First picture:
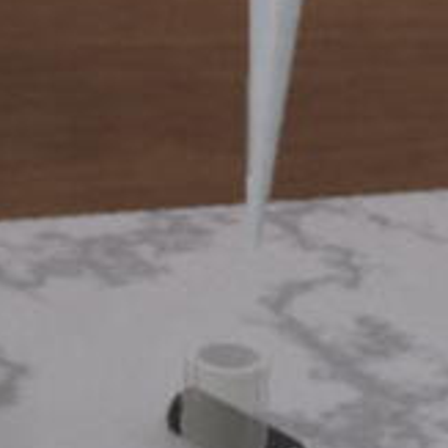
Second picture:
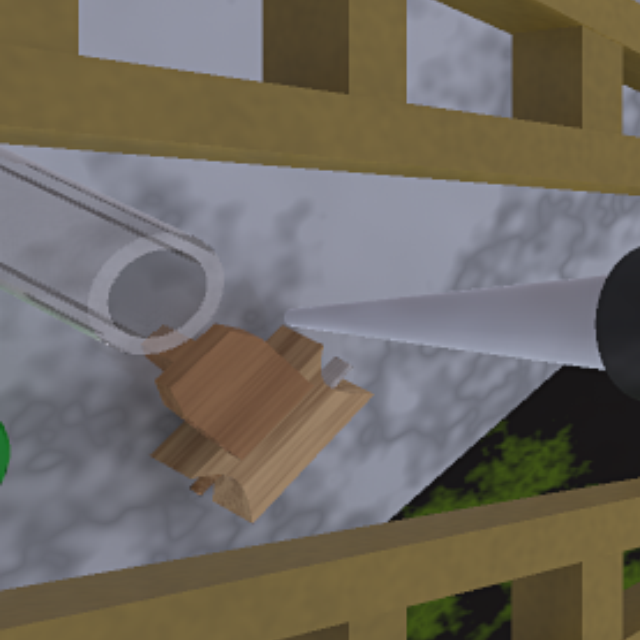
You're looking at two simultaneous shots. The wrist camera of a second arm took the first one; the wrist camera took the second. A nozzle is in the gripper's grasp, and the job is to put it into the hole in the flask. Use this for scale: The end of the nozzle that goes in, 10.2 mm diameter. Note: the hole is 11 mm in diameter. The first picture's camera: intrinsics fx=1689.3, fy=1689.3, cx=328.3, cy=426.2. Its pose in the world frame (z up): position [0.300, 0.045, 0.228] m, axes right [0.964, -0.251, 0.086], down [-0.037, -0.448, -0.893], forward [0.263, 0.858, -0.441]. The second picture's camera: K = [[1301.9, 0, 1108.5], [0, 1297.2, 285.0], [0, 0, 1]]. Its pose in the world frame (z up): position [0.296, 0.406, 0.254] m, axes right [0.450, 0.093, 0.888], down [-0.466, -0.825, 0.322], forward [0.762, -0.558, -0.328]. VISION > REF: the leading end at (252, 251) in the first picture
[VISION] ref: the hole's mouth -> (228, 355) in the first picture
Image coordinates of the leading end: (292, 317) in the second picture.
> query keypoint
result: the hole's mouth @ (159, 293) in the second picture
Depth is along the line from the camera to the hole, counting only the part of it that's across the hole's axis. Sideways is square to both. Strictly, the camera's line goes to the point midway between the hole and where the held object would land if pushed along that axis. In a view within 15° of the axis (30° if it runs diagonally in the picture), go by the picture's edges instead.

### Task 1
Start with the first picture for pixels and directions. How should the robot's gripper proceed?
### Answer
Tilt the nozzle's rear end 19° toward the viewer, pivoting on its leading end. Shift the nozzle 3.0 mm to the left and 2.9 mm toward the viewer. Then slide it straight in.
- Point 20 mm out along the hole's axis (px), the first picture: (235, 248)
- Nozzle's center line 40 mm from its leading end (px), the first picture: (274, 15)
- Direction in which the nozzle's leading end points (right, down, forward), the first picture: [-0.10, 0.99, 0.12]
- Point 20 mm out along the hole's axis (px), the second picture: (275, 351)
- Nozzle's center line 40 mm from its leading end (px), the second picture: (552, 321)
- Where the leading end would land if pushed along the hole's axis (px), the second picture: (184, 265)
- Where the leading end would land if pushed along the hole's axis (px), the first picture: (245, 350)
